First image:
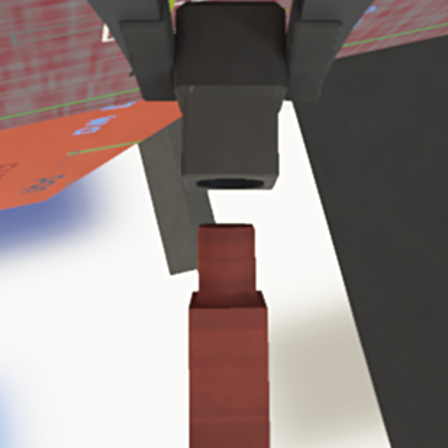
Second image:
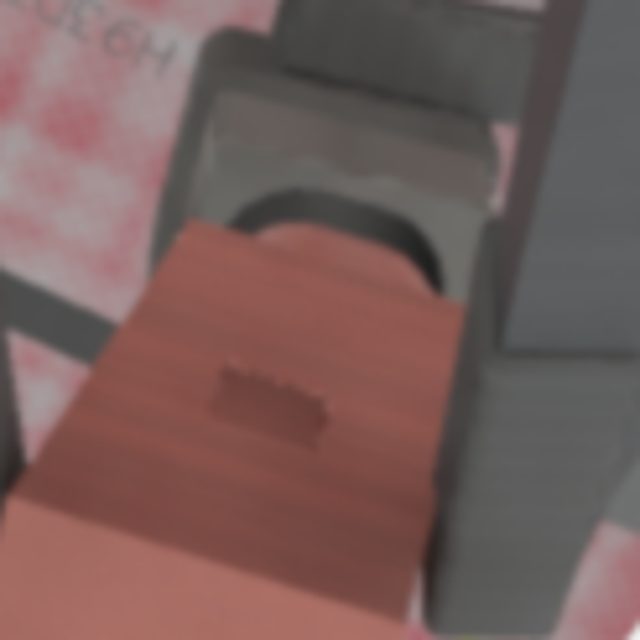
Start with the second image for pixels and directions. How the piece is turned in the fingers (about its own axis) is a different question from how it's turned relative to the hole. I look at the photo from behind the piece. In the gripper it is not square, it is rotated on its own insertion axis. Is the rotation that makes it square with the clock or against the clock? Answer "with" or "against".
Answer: against

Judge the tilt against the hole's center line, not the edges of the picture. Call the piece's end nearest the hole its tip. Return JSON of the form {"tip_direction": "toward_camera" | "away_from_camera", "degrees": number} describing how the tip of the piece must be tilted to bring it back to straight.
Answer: {"tip_direction": "toward_camera", "degrees": 2}

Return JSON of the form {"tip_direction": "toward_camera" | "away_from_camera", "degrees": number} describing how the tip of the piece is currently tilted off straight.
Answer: {"tip_direction": "away_from_camera", "degrees": 2}

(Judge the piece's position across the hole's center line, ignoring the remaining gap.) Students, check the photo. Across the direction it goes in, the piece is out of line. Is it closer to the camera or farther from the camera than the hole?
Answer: Closer

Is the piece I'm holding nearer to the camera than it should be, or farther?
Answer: It's nearer than it should be.

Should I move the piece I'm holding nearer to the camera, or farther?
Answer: I should move it farther.

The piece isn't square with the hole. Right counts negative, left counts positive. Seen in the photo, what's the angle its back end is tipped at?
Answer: 8°
